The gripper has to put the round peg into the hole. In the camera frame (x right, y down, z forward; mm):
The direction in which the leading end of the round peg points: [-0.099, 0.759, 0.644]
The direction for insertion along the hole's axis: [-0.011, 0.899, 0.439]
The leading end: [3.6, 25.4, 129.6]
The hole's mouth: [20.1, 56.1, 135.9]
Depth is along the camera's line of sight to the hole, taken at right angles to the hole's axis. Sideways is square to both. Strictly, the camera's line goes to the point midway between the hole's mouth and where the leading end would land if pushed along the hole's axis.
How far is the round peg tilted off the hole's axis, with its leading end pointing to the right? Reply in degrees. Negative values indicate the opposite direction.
-7
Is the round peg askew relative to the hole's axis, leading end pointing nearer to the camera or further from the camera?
further
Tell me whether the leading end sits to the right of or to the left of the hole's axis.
left
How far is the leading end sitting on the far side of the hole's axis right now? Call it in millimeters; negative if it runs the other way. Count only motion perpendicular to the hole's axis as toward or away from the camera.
+5.6
